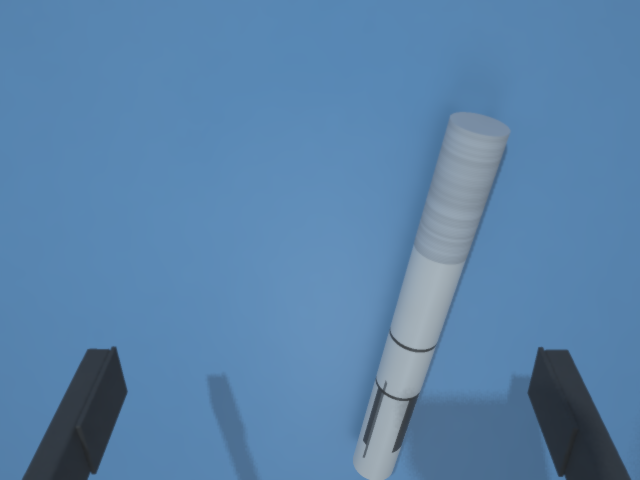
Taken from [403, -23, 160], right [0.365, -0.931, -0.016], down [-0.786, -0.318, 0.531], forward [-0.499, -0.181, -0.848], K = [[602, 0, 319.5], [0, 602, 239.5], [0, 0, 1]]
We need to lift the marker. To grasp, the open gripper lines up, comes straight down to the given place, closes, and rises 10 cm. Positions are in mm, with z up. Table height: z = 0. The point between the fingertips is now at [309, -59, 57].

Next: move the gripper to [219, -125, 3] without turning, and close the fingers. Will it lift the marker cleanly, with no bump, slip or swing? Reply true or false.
false

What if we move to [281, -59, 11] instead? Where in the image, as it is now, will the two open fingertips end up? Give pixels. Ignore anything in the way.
[146, 327] and [443, 327]

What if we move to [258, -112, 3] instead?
[279, 399] and [540, 399]
